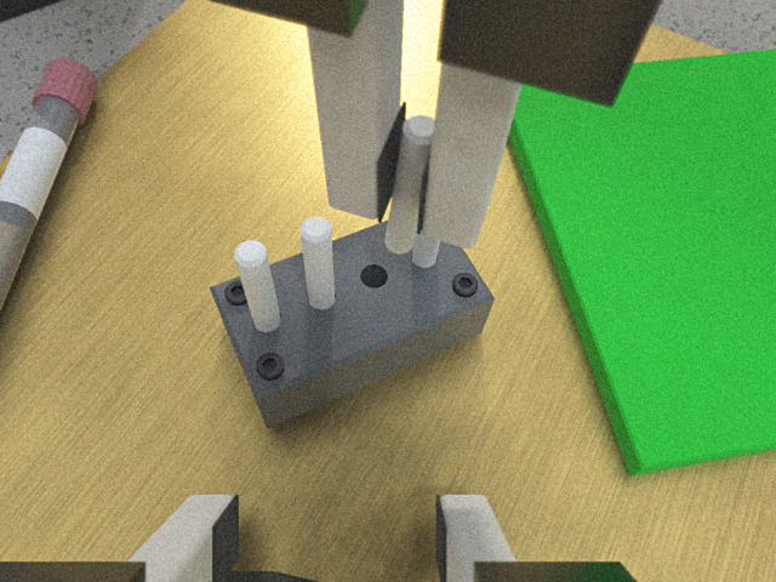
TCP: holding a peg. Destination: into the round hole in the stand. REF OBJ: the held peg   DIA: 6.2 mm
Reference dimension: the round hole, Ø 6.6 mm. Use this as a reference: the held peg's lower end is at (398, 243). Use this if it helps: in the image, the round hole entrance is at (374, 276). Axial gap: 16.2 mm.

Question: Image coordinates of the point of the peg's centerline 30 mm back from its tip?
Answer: (415, 161)
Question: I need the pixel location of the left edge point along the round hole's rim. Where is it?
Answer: (360, 275)
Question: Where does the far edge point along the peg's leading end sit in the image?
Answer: (399, 234)
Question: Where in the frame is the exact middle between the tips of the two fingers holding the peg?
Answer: (409, 200)
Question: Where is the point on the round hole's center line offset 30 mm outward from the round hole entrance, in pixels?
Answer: (377, 199)
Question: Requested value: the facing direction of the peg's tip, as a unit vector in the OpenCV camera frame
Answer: [-0.08, 0.42, 0.90]
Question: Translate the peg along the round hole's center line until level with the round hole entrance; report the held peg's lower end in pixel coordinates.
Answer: (394, 280)
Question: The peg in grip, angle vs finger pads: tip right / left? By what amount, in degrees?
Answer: Left, 4.2°
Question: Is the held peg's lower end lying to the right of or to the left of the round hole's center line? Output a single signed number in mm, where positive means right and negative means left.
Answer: 5
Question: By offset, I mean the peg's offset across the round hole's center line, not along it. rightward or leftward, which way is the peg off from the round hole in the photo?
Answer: rightward
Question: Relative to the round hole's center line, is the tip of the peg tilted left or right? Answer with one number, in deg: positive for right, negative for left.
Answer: -2.6
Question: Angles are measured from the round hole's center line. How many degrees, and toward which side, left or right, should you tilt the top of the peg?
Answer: 2.6 degrees, left
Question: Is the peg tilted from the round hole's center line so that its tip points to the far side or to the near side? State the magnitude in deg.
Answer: Far side, 4.6°
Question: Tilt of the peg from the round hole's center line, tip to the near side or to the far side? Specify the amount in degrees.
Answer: Far side, 4.6°
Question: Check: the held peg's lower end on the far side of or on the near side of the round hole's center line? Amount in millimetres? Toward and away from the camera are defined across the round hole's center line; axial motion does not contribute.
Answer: Near side, 1 mm
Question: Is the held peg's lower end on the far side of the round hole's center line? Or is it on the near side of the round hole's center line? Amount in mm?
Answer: Near side, 1 mm
